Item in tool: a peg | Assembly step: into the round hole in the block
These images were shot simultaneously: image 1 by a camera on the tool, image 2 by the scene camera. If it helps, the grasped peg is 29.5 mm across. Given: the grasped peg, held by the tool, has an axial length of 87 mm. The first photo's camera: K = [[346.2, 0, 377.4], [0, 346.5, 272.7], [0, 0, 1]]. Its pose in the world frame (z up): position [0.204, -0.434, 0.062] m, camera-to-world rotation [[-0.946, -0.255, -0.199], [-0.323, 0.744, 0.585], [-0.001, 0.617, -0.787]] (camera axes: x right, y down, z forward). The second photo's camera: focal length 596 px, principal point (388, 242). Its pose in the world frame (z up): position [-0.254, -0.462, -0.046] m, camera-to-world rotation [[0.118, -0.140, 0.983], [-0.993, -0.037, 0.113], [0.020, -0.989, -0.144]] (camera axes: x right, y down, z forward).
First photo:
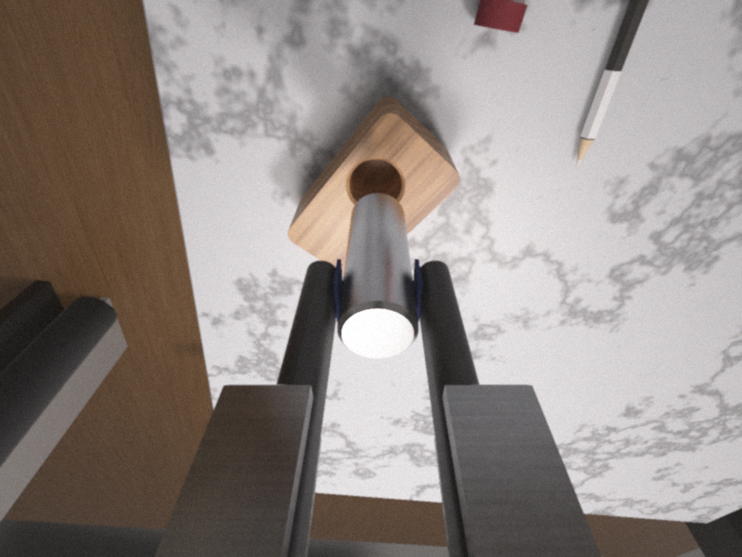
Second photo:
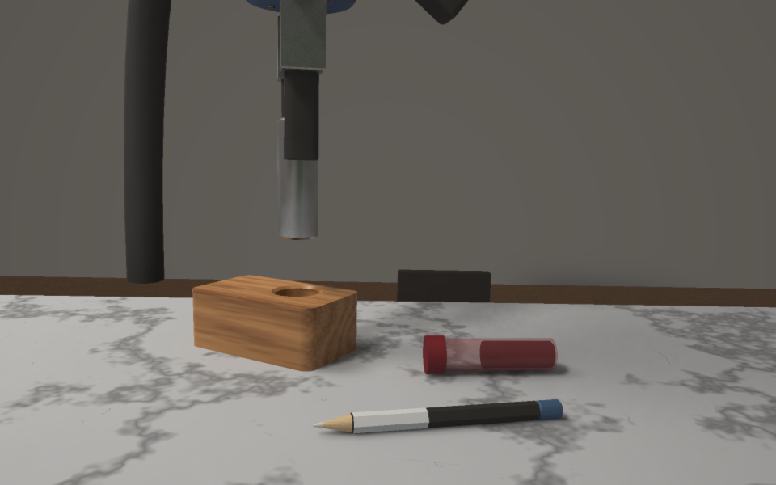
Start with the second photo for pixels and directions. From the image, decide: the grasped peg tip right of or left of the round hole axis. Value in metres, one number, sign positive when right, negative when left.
0.0008
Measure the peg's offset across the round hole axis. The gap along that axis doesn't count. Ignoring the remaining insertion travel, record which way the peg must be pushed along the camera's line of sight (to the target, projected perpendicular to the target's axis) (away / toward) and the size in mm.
Away, 1.5 mm
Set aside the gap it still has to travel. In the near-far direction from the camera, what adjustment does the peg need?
Move it farther from the camera.
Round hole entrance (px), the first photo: (375, 186)
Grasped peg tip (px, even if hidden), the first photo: (377, 216)
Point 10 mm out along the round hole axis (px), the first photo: (375, 193)
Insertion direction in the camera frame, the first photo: [0.00, -0.62, 0.79]
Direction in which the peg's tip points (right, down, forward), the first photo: [0.00, -0.62, 0.79]
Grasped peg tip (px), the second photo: (298, 237)
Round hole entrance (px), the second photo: (297, 290)
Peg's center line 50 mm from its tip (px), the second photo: (298, 169)
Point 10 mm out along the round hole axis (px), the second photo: (297, 277)
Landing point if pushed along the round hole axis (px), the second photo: (298, 291)
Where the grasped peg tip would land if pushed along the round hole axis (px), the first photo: (377, 185)
